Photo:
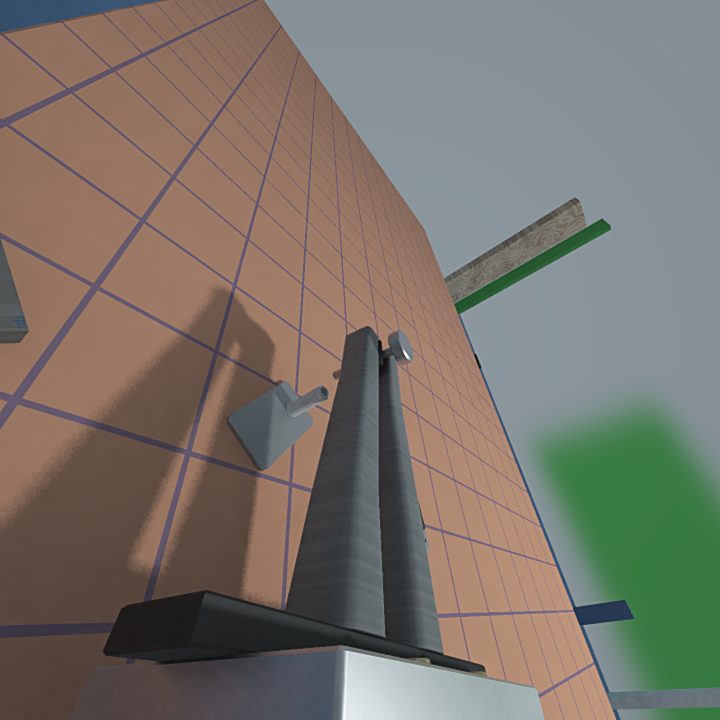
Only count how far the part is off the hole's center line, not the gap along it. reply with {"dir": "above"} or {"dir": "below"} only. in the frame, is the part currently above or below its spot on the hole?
{"dir": "above"}
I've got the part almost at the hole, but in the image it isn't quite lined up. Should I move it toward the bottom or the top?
bottom
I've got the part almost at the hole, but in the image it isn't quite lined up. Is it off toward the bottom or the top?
top
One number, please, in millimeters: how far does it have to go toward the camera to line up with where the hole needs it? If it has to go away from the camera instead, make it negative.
+6.6 mm
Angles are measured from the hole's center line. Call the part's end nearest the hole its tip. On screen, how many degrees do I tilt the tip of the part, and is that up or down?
6°, down
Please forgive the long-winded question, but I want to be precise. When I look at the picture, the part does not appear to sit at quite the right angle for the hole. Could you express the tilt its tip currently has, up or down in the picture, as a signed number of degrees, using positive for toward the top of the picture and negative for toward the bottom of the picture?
+6°
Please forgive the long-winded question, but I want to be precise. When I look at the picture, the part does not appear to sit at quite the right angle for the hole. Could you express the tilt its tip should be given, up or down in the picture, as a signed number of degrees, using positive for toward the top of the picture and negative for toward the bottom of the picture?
-6°
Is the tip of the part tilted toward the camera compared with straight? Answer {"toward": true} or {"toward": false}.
{"toward": true}
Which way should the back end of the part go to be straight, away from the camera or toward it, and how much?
Toward the camera, 3 degrees.
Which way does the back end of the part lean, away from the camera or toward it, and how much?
Away from the camera, 3 degrees.
